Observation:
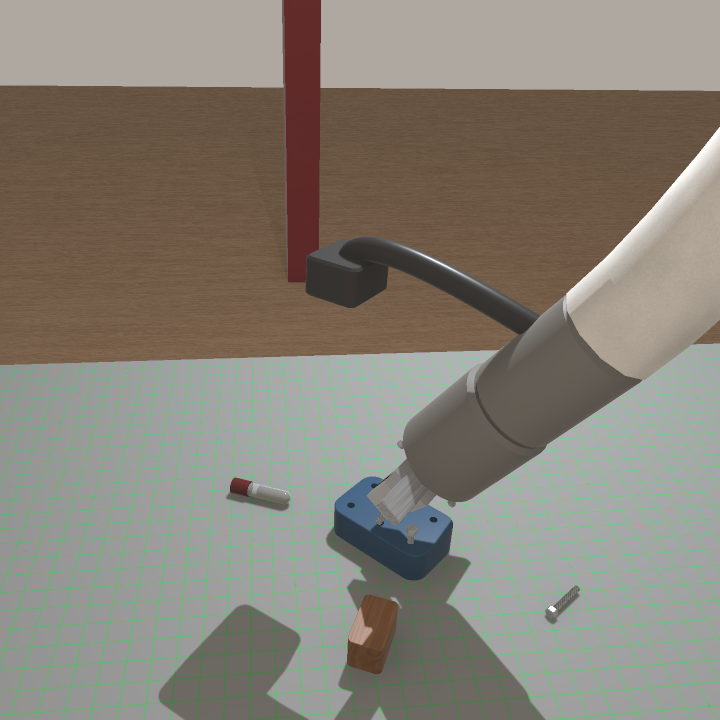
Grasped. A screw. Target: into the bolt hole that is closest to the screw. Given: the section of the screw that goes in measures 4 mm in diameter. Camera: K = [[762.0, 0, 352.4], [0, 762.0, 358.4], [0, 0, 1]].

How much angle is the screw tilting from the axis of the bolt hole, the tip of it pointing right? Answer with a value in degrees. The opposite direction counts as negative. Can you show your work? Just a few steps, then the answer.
Tip at (378, 522)
10 mm back along its center line: (384, 512)
If it were straight, that would be at (379, 510)
The difference has a component of 4.8 px right
At about 1.59 px/mm, that's 4.8 / 1.59 = 3.0 mm
Its rear end leans asin(3.0 / 10) = 17° that way, so its tip points left
=> -17
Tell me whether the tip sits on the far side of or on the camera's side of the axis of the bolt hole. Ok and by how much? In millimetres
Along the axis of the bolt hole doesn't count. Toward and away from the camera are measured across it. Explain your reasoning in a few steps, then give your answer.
Tip at (378, 522), bolt hole at (380, 522)
Gap along the axis ≈ 2.1 mm
Pushed straight in, it lands at (378, 524)
Its miss has a component of 2.2 px towards the camera
Scale that way ≈ 1.11 px/mm
Offset = 2.2 / 1.11 = 2.0 mm
=> Camera's side, 2.0 mm
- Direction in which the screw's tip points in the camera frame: [-0.33, 0.74, 0.59]
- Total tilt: 18°
